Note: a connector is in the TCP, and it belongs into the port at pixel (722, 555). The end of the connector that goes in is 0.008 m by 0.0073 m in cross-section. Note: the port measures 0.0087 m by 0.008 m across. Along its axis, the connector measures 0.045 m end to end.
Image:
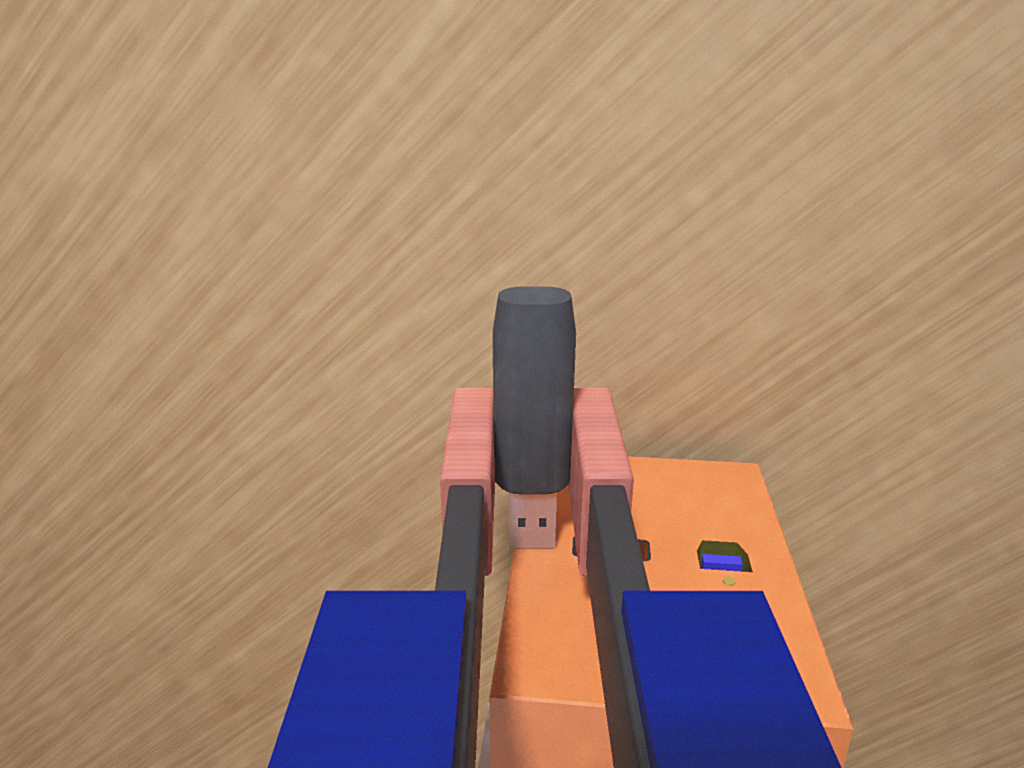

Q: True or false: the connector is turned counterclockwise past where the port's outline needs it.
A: True

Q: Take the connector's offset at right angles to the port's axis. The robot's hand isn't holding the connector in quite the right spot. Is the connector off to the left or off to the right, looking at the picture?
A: It's off to the left.

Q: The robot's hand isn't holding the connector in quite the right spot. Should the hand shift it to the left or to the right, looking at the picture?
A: It should shift it to the right.

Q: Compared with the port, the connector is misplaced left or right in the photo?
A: Left
